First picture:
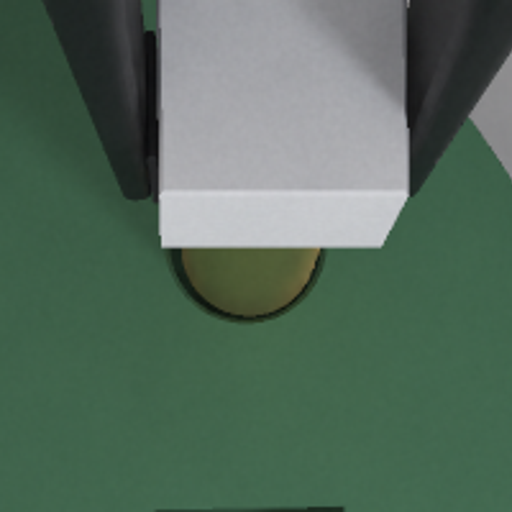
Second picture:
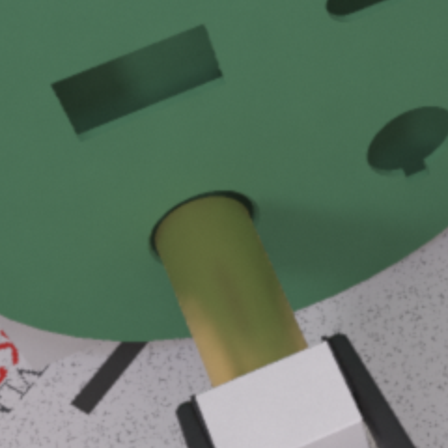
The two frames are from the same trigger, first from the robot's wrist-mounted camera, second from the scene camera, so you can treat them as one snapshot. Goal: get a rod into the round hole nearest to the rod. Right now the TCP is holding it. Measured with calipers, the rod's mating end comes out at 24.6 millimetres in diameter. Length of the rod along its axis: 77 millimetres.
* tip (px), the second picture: (202,230)
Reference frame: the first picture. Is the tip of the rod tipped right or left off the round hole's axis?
left
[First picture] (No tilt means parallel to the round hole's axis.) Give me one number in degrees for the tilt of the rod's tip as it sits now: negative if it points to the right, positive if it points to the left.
+2°
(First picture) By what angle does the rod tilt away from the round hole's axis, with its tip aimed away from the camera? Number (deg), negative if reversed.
2
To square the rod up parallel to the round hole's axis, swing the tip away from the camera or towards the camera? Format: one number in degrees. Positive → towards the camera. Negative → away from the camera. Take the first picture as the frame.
2
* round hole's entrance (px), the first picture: (245,242)
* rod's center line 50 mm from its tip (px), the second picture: (268,384)
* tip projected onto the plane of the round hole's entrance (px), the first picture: (248,249)
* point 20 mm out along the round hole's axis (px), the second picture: (232,289)
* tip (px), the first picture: (248,247)
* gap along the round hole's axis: 1 mm
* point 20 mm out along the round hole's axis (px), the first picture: (248,202)
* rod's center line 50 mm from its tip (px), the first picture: (267,147)
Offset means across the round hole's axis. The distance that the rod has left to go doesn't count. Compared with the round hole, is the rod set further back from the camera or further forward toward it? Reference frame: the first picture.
Further forward
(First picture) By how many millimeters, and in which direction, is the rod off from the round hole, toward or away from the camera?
1 mm toward the camera
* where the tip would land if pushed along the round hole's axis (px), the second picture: (201,228)
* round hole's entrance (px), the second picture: (204,230)
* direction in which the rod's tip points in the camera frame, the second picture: [-0.42, -0.76, 0.48]
